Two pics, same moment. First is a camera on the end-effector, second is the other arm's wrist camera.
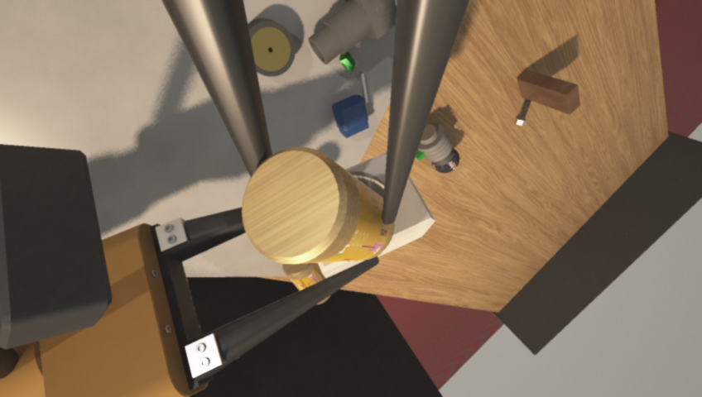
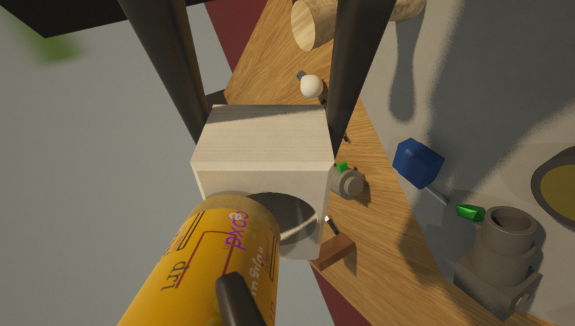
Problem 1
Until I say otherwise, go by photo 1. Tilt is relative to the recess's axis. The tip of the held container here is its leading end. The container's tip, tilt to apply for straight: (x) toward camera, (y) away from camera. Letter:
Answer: x

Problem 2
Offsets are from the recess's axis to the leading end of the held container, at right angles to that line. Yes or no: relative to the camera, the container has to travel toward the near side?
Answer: No

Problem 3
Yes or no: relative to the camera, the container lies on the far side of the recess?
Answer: No

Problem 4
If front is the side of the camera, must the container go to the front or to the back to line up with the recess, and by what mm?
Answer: To the back, 15.7 mm.

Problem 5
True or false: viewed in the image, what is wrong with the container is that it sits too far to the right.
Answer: True

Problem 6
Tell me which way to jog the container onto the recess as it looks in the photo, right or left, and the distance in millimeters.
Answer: Left, 2.6 millimeters

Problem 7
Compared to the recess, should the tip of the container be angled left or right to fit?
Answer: Left.

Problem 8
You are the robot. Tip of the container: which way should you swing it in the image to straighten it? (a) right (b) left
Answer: b

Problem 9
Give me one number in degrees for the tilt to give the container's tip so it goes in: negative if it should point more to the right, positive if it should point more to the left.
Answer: +18°
